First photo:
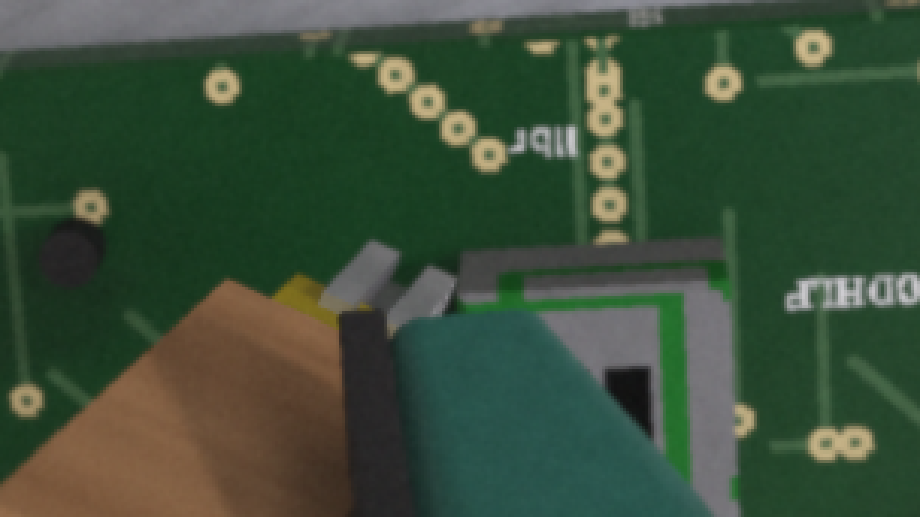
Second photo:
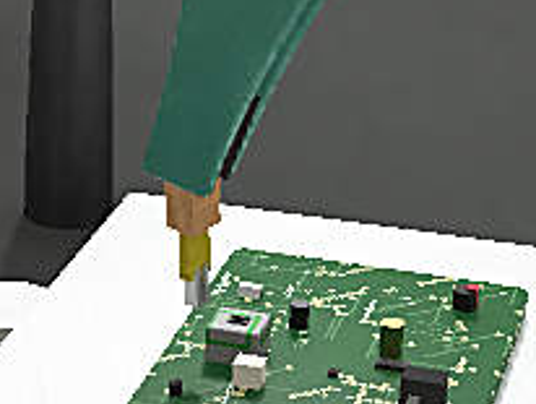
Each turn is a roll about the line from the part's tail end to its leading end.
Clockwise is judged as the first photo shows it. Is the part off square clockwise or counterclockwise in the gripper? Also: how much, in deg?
27° clockwise

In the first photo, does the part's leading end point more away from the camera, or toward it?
away

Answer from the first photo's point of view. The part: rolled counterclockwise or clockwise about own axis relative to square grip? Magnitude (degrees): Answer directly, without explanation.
27° clockwise

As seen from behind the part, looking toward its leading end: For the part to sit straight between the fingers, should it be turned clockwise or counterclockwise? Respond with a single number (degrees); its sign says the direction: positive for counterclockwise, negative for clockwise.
+27

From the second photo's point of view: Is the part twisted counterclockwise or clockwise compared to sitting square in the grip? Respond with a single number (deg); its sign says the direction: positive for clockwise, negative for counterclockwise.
+27
